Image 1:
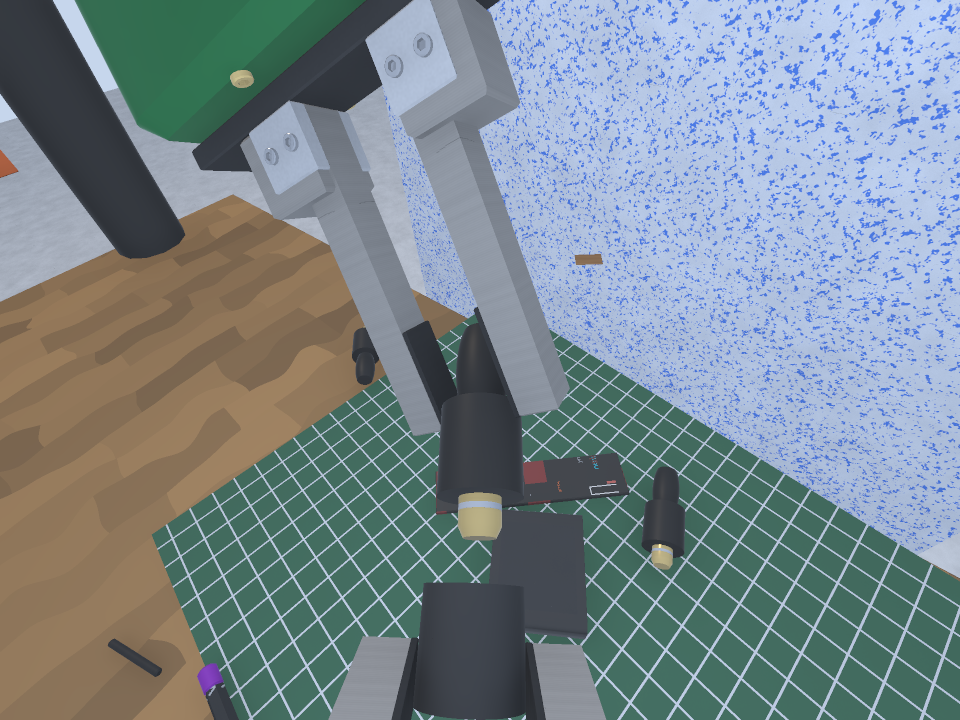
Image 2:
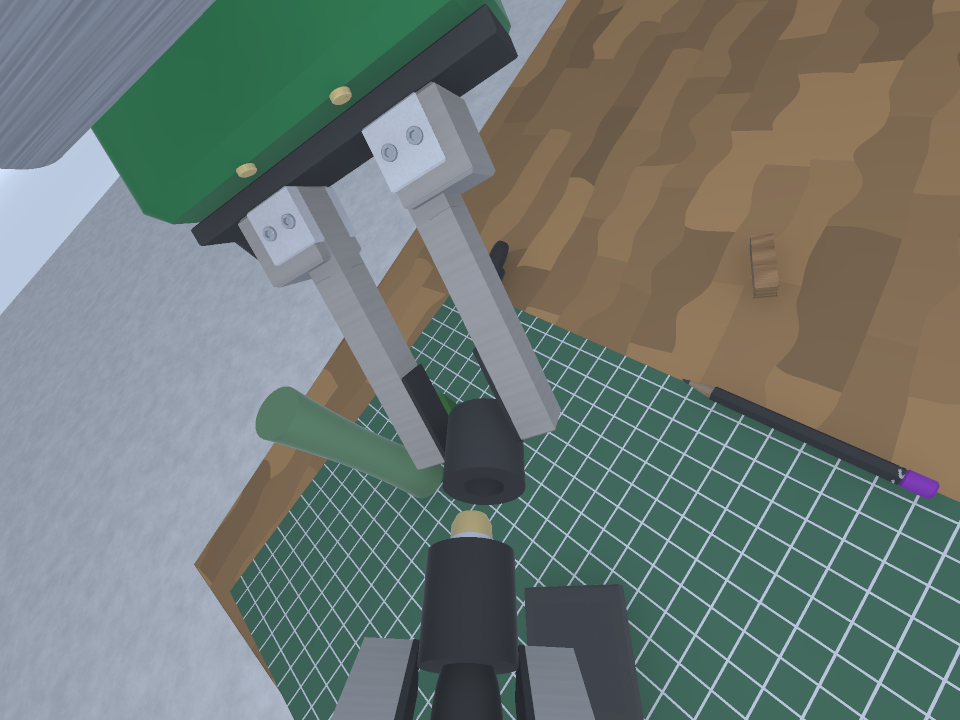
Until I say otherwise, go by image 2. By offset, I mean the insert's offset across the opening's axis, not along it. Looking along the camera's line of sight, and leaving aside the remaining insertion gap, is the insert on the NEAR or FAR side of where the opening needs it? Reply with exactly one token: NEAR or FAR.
NEAR

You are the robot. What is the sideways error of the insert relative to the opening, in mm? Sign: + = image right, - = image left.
-3.1 mm

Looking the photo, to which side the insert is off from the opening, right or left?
Left

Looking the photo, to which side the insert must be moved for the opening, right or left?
Right
